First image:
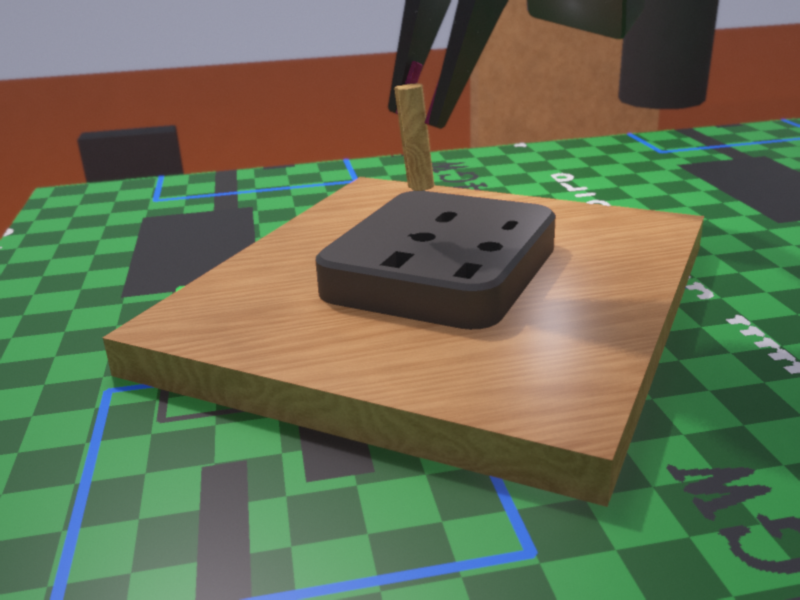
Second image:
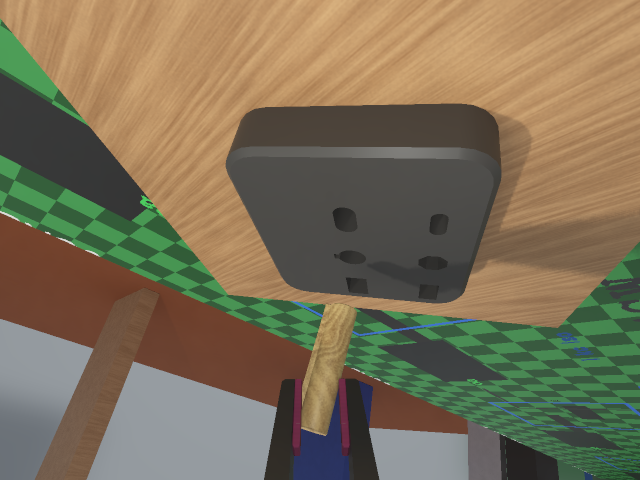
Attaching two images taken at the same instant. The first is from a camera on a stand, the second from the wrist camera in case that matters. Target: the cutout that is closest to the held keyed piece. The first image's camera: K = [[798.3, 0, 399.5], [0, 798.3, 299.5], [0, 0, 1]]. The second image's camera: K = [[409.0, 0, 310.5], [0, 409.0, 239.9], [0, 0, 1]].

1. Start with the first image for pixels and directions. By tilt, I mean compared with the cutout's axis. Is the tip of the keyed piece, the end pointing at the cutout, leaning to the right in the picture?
Yes
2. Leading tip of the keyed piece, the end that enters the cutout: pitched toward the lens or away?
Toward the lens
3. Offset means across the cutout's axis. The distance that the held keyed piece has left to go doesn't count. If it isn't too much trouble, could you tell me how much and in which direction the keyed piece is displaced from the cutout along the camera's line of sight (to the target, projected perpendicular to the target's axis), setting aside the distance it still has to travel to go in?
0.9 mm away from the camera
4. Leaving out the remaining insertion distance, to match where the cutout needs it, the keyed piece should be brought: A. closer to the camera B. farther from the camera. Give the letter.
A
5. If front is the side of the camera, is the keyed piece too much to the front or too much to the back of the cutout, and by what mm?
Too much to the back, 0.9 mm.
